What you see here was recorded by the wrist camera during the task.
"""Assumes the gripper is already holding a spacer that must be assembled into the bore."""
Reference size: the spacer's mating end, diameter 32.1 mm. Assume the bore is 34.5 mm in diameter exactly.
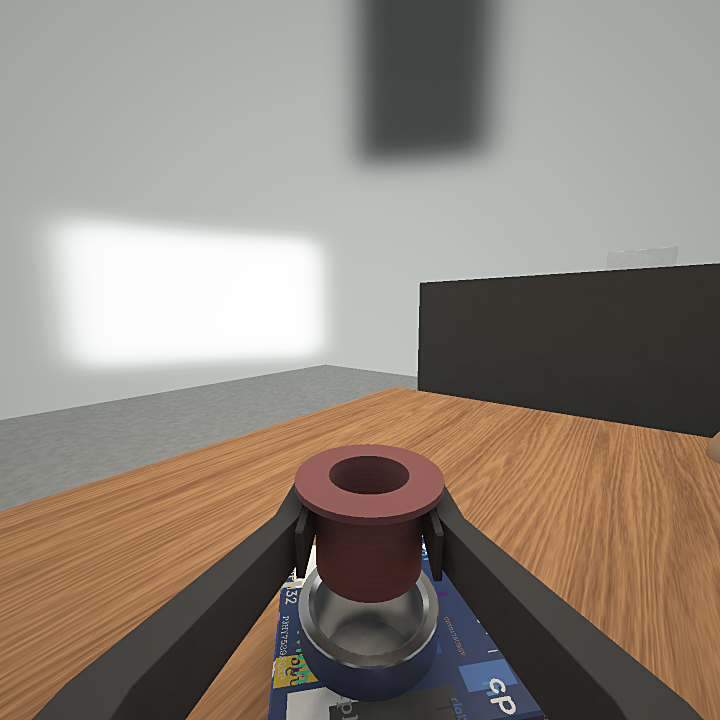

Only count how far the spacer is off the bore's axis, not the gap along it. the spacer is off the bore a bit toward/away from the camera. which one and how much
toward, 1.1 mm

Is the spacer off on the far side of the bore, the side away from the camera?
No

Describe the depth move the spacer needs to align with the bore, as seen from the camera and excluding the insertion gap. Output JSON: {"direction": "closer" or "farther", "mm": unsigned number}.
{"direction": "farther", "mm": 1.1}
